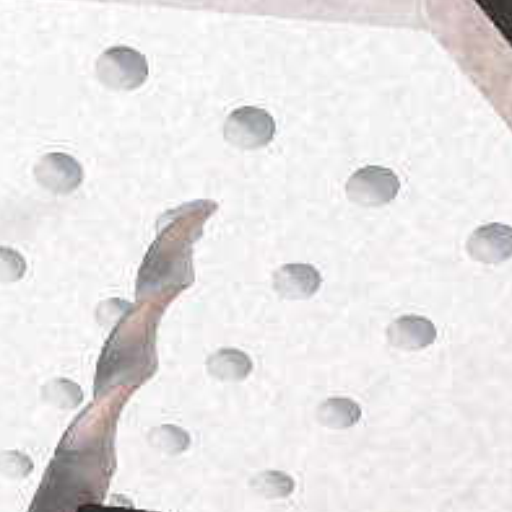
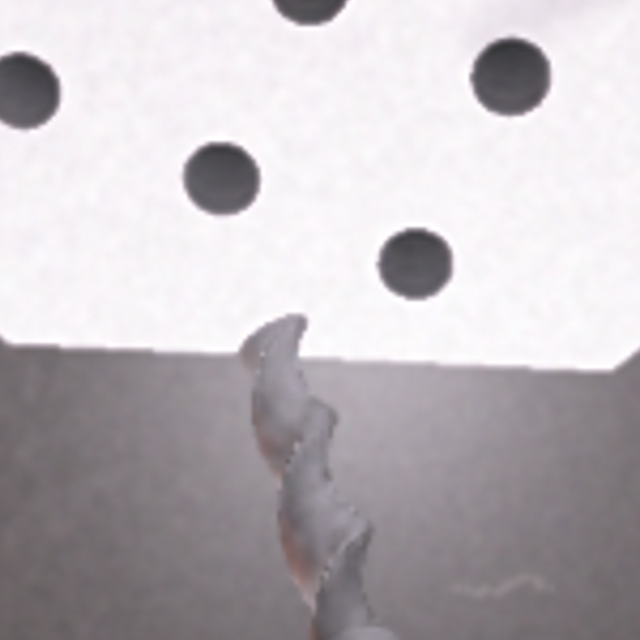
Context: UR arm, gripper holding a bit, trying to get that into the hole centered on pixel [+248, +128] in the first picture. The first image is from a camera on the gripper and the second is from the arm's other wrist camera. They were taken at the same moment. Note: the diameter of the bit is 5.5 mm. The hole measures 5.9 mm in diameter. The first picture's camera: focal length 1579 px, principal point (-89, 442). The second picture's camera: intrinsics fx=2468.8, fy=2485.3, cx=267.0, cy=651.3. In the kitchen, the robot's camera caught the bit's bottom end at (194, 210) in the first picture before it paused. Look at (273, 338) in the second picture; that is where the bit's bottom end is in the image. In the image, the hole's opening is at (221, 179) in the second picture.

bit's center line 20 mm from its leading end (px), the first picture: (142, 330)
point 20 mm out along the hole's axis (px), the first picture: (241, 238)
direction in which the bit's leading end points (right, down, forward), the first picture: [0.36, -0.66, 0.66]
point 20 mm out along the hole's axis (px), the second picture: (198, 292)
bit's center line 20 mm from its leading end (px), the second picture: (313, 485)
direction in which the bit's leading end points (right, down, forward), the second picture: [-0.12, -0.55, 0.83]
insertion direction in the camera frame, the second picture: [0.06, -0.54, 0.84]
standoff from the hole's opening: 0.020 m
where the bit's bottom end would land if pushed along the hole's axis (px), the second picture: (289, 220)
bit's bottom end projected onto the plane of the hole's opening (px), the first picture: (205, 101)

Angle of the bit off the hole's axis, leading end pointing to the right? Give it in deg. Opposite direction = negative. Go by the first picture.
10.5

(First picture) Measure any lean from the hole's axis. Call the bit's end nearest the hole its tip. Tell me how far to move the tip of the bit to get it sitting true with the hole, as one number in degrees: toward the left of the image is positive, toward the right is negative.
10.5°

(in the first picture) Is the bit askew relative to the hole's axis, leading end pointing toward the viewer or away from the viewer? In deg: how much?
1.4° away

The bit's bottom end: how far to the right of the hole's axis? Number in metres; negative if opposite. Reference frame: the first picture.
-0.005

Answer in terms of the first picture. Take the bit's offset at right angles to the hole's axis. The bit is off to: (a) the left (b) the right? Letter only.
a

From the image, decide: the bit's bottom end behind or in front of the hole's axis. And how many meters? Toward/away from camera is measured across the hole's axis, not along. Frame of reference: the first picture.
0.003 m in front

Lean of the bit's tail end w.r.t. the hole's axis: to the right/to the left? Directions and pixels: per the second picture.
right
